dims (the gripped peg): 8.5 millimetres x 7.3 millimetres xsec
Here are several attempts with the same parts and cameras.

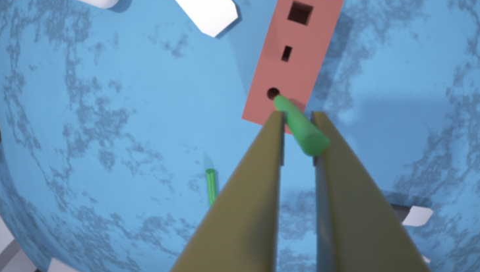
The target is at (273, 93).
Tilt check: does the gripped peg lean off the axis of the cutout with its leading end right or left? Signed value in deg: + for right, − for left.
-11
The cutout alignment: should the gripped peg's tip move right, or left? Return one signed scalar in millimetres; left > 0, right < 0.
+4
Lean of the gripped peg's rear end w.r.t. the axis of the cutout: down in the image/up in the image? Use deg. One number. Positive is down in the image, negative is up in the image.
-3
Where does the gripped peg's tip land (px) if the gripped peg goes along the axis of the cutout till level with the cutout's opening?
(281, 96)
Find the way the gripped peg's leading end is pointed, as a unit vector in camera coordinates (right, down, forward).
[-0.11, -0.31, 0.94]
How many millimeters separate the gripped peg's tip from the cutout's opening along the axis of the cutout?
Unclear from nearly end-on: probably 2 to 17 mm. A look from the side would help.

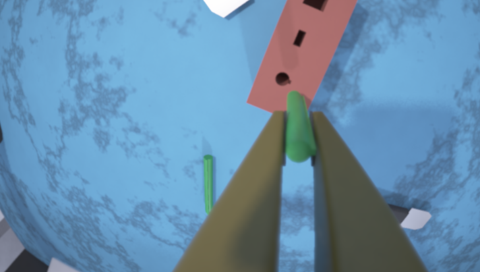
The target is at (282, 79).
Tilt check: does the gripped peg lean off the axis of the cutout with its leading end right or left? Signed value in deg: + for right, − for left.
-1
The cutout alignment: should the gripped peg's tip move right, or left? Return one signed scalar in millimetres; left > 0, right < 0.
+6
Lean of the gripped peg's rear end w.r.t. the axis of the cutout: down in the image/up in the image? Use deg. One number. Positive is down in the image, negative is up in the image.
+1
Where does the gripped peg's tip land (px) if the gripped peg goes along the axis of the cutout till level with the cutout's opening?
(294, 93)
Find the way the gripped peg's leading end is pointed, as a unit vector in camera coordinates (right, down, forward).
[0.08, -0.39, 0.92]
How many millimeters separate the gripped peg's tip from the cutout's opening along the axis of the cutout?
Unclear from nearly end-on: probably 0 to 12 mm. A look from the side would help.

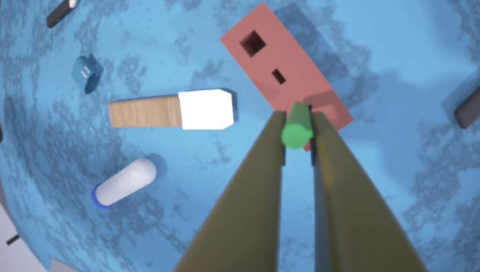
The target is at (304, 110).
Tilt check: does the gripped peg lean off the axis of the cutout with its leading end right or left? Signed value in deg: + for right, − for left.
-3
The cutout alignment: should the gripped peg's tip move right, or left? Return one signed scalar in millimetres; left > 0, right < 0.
-3
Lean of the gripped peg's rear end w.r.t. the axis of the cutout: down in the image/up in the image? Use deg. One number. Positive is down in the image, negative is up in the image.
-2
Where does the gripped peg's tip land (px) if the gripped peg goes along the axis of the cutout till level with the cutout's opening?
(299, 105)
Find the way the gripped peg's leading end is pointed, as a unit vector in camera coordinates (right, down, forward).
[0.14, -0.22, 0.96]
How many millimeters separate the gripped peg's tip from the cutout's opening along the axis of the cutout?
Unclear from nearly end-on: probably 0 to 13 mm. A look from the side would help.

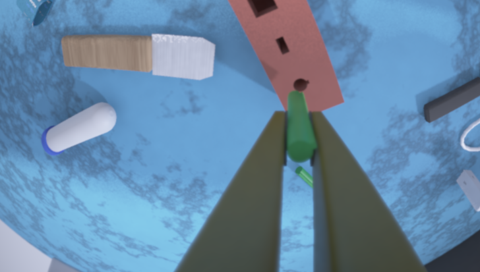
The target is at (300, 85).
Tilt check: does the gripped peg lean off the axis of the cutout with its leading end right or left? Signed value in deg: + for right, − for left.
+2
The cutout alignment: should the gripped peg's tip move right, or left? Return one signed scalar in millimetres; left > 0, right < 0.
-5
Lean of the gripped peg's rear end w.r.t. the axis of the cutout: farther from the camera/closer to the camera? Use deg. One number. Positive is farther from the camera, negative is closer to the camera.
-12
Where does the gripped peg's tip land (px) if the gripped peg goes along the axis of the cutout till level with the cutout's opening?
(293, 91)
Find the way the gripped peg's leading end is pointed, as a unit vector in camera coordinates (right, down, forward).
[0.08, -0.39, 0.92]
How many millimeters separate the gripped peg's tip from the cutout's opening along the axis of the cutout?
8 mm

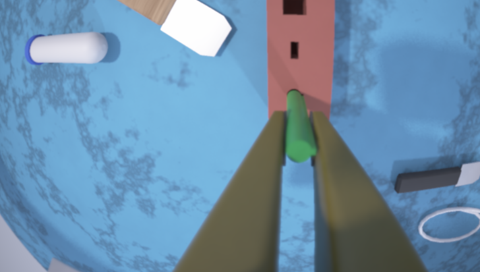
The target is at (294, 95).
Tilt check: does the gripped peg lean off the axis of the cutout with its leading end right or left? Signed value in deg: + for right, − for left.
0
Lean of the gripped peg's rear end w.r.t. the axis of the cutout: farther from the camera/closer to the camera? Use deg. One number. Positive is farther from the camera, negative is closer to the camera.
0
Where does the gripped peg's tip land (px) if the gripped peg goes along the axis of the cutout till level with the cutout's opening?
(294, 96)
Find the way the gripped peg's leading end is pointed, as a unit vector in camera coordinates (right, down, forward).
[0.08, -0.39, 0.92]
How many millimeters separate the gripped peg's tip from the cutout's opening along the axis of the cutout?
3 mm
